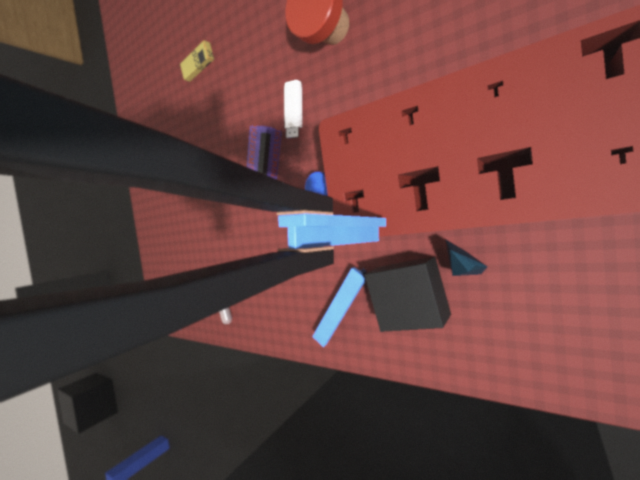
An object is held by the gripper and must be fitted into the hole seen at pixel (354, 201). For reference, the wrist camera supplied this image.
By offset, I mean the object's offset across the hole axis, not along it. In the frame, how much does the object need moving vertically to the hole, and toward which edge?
21 mm, toward the top edge
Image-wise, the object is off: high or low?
Low
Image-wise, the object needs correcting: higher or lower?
Higher
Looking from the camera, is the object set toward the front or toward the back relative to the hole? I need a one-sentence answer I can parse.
It is set toward the front.
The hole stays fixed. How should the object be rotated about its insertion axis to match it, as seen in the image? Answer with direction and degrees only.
counterclockwise 5 degrees
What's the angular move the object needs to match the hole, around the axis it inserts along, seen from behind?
5 degrees counterclockwise
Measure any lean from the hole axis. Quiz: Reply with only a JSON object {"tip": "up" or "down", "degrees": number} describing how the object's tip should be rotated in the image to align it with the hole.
{"tip": "up", "degrees": 5}
